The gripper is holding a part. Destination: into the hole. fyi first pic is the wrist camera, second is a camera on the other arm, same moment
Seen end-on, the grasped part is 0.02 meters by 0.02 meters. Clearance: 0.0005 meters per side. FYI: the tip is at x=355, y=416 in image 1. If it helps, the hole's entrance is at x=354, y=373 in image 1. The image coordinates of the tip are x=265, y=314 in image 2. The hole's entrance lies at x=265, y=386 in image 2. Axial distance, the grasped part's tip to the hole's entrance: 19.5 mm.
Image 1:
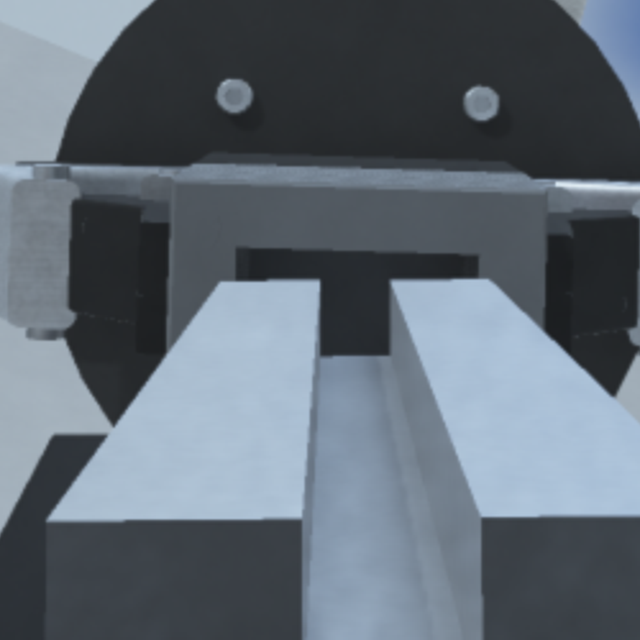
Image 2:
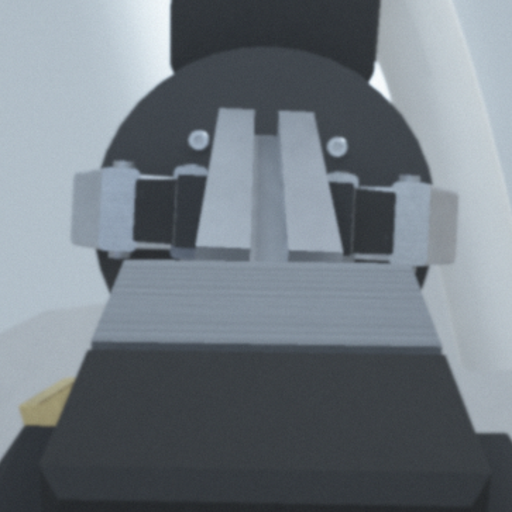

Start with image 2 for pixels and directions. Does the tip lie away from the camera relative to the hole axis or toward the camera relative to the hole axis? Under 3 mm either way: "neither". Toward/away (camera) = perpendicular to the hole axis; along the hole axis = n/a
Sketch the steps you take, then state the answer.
Tip at x=265, y=314, hole at x=265, y=386
Gap along the axis ≈ 19.5 mm
Pushed straight in, it lands at x=264, y=383
Its miss has a component of 3.2 px toward the camera
Scale that way ≈ 7.39 px/mm
Offset = 3.2 / 7.39 = 0.4 mm
Final answer: neither

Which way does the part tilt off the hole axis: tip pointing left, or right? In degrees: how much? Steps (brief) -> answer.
Tip at x=265, y=314
50 mm back along its center line: x=264, y=194
If it were straight, that would be at x=267, y=204
The difference has a component of 2.9 px left
At about 5.23 px/mm, that's 2.9 / 5.23 = 0.6 mm
Its tail end leans asin(0.6 / 50) = 1° that way, so its tip points right
Final answer: right, 1°

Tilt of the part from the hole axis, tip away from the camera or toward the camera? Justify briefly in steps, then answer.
Tip at x=265, y=314
50 mm back along its center line: x=264, y=194
If it were straight, that would be at x=267, y=204
The difference has a component of 9.8 px toward the camera
At about 4.97 px/mm, that's 9.8 / 4.97 = 2.0 mm
Its tail end leans asin(2.0 / 50) = 2° that way, so its tip points away from the camera
Final answer: away

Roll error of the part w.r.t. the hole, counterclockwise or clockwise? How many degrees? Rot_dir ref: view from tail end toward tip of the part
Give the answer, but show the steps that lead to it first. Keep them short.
Across its tip, its midline runs from x=194, y=311 to x=337, y=317
Matched to the hole, that would run from x=194, y=314 to x=337, y=315
So it's rolled about 2° counterclockwise
Final answer: counterclockwise, 2°
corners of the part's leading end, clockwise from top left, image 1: x=220, y=281, x=489, y=279, x=491, y=552, x=220, y=554
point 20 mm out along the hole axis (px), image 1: x=354, y=423
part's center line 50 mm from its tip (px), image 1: x=372, y=612
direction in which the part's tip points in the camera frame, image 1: [-0.02, 0.06, 1.00]
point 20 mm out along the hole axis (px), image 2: x=266, y=315
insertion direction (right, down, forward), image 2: [-0.02, 0.32, -0.95]
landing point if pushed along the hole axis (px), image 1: x=355, y=368
